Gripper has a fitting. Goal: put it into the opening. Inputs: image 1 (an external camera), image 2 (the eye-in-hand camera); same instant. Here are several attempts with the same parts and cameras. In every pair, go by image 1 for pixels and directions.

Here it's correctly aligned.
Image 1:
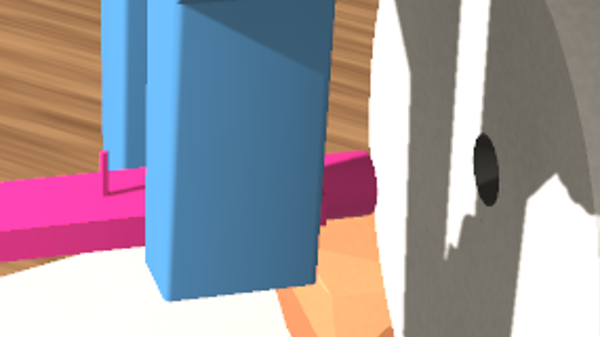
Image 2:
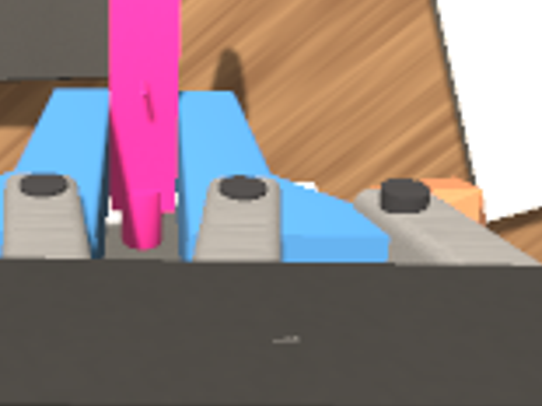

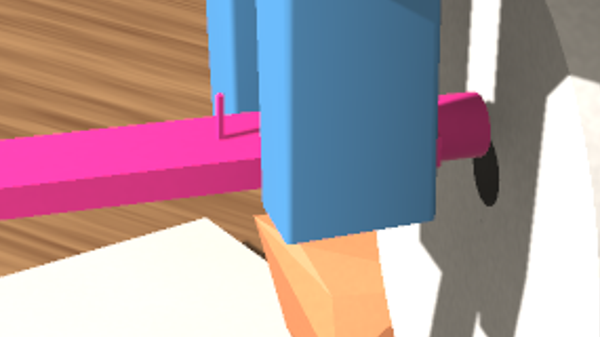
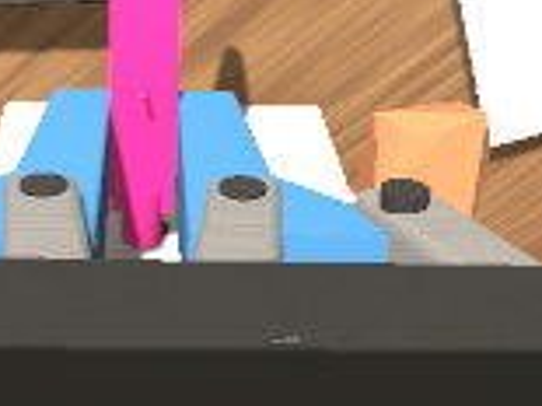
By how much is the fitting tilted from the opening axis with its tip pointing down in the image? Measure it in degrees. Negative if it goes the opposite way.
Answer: -0.9

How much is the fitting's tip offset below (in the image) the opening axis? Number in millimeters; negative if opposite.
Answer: -4
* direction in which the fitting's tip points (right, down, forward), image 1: [0.95, -0.10, 0.29]
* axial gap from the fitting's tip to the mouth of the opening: 1 mm
